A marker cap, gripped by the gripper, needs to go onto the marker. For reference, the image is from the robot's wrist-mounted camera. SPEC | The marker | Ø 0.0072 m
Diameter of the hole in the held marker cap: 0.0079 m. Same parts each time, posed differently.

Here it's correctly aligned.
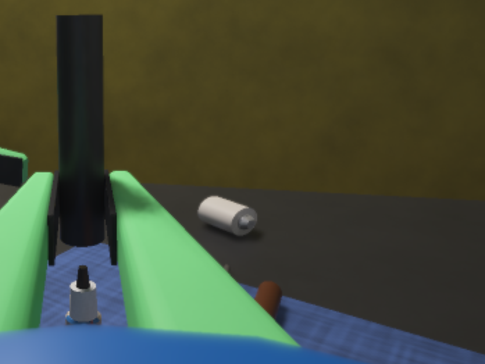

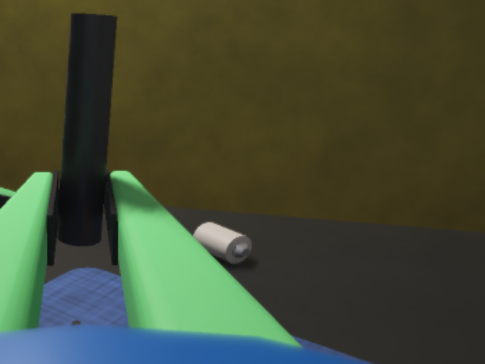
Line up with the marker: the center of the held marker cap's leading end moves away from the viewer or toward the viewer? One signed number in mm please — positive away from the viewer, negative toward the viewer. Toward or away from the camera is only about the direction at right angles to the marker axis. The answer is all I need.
0
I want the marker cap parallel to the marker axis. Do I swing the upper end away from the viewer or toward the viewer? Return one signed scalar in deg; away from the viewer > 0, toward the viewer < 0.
-1
